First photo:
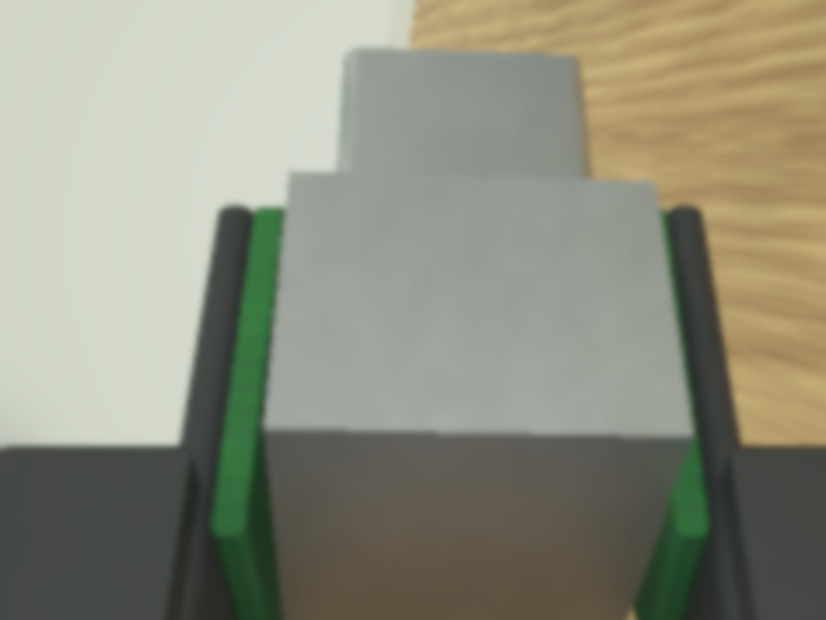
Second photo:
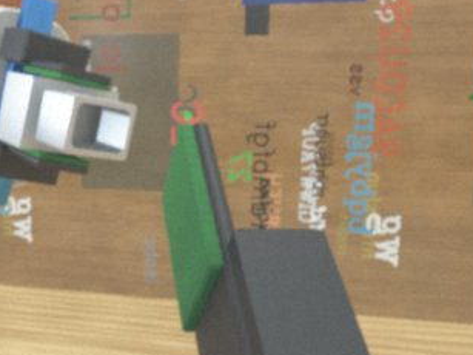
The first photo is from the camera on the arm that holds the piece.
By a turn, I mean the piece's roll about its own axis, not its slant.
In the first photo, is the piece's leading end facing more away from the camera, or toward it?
away

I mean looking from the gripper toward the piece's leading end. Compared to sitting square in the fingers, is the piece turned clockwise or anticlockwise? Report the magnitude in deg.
3 degrees clockwise

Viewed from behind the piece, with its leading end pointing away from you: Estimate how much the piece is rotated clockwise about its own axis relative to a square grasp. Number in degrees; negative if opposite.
3

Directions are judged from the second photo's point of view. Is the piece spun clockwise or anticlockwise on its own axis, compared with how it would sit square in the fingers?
anticlockwise
